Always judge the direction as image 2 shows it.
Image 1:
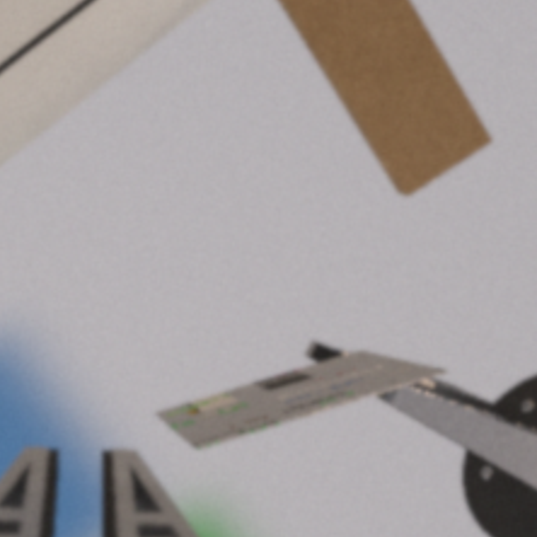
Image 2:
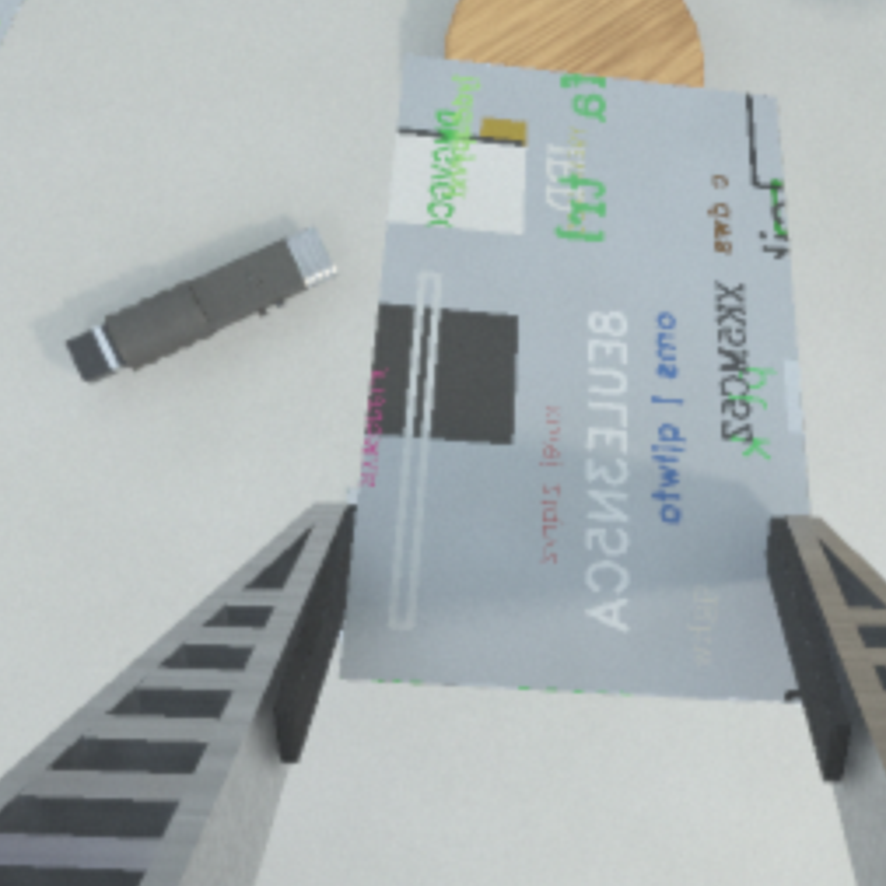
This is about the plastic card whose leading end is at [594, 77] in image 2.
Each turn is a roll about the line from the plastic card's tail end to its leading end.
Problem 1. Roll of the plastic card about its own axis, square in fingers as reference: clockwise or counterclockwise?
clockwise

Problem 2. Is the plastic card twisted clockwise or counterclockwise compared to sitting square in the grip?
clockwise
